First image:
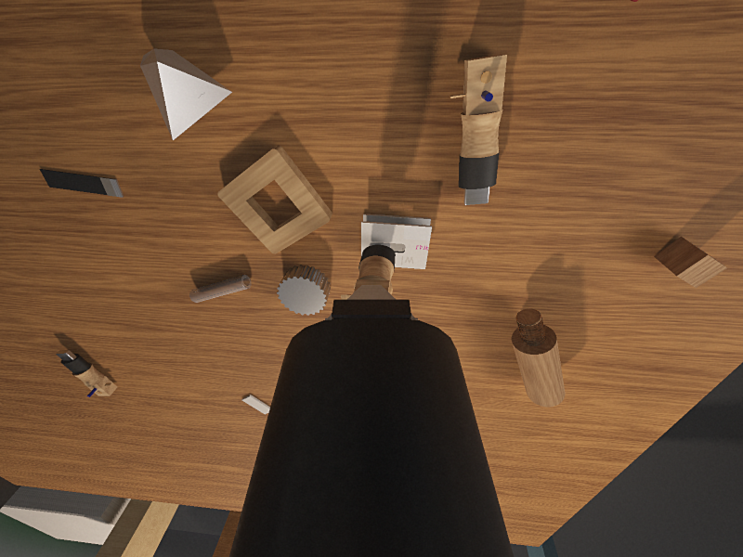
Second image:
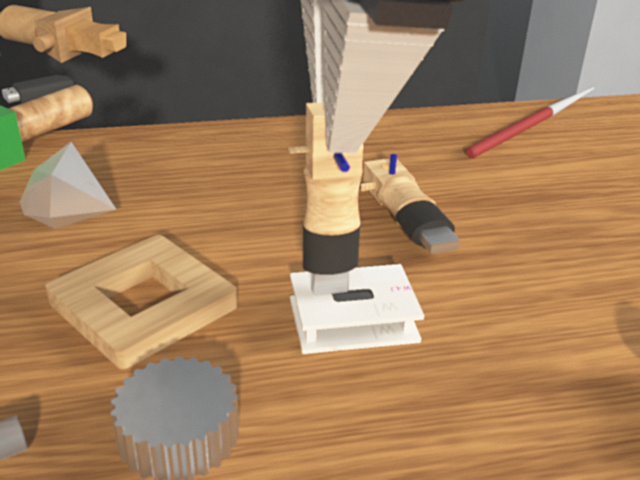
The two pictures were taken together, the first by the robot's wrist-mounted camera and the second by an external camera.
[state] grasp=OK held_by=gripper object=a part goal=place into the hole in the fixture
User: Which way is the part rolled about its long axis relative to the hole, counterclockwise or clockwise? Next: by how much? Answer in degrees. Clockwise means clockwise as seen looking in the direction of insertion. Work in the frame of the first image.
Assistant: 3° counterclockwise
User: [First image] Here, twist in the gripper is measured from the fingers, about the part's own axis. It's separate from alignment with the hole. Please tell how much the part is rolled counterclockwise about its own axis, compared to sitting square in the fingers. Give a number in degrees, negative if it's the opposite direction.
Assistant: +1
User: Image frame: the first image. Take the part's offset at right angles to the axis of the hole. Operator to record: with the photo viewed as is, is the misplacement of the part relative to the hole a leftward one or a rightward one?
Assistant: Leftward
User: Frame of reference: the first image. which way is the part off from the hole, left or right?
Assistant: left
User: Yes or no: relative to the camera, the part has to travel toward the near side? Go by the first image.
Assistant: No
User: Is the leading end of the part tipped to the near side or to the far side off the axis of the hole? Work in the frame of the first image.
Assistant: far side
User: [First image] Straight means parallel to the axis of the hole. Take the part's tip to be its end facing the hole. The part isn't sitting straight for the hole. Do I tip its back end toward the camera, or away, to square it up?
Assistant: Away
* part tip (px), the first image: (380,246)
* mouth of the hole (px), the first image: (393,247)
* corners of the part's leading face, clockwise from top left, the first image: (369,242), (390,243), (390,249), (370,249)
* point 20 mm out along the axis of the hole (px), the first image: (391,266)
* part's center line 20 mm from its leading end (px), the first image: (377,262)
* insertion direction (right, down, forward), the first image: [0.10, -0.60, 0.80]
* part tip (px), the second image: (329,290)
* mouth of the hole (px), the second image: (353,295)
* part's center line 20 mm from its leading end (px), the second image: (331,239)
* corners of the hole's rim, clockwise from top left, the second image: (330,291), (371,287), (375,299), (334,302)
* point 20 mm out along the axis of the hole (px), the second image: (356,247)
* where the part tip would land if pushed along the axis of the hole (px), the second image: (329,294)
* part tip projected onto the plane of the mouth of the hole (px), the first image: (380,244)
